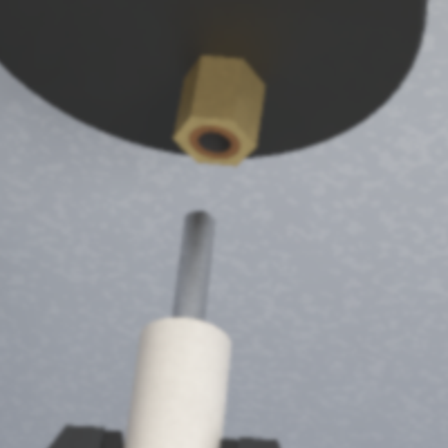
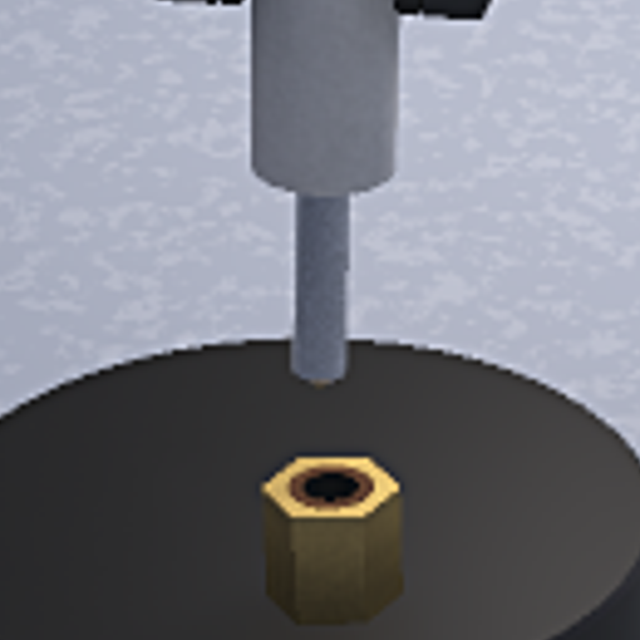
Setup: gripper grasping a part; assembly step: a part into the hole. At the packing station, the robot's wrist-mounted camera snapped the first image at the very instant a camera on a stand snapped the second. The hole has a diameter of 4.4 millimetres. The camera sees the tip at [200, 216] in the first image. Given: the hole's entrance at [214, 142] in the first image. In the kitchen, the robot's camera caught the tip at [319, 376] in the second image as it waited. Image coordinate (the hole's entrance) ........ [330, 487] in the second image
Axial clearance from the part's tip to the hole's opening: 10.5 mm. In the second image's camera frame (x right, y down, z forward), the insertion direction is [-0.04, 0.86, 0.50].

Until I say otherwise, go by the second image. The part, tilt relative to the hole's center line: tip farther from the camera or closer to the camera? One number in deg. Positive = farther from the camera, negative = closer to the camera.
-1.5
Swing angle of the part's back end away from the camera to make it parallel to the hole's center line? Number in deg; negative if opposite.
-1.5
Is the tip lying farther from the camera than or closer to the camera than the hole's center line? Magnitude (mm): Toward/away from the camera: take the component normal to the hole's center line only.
closer, 1.2 mm
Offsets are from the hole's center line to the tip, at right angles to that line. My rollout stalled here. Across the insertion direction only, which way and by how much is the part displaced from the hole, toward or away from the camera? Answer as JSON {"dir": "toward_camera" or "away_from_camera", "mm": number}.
{"dir": "toward_camera", "mm": 1.2}
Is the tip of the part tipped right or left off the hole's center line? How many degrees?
left, 2.8°
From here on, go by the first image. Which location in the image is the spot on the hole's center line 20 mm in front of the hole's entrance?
[192, 277]
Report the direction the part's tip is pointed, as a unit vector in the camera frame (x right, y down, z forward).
[0.06, -0.91, 0.40]
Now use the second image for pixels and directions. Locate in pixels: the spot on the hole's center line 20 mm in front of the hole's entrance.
[322, 259]
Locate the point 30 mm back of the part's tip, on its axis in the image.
[326, 18]
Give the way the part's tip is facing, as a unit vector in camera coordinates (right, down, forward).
[-0.09, 0.88, 0.47]
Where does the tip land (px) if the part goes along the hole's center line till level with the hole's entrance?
[324, 495]
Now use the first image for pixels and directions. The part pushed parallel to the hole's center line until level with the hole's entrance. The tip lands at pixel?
[212, 148]
